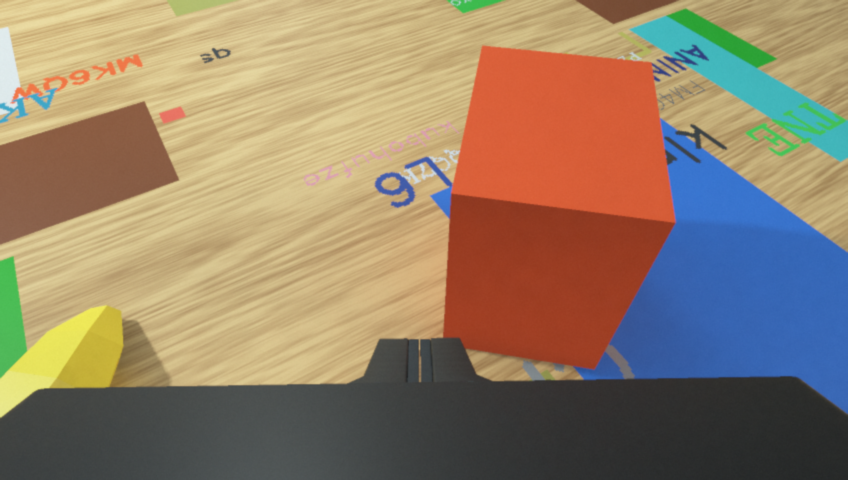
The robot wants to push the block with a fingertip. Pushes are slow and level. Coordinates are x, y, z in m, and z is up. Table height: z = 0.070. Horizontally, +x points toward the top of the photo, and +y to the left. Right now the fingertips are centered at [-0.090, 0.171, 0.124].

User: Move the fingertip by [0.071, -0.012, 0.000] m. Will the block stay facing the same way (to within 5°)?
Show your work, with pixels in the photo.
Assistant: The push goes from [419, 368] to [460, 154].
In the photo, it goes mostly up.
The center of mass is at [540, 212]. Projected to the push's height, it's at [549, 174].
The push's line passes left of the center of mass.
Pushing up, left of the center of mass, turns it clockwise.
Answer: No

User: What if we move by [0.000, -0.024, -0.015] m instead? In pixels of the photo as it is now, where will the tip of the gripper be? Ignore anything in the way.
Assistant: [517, 396]
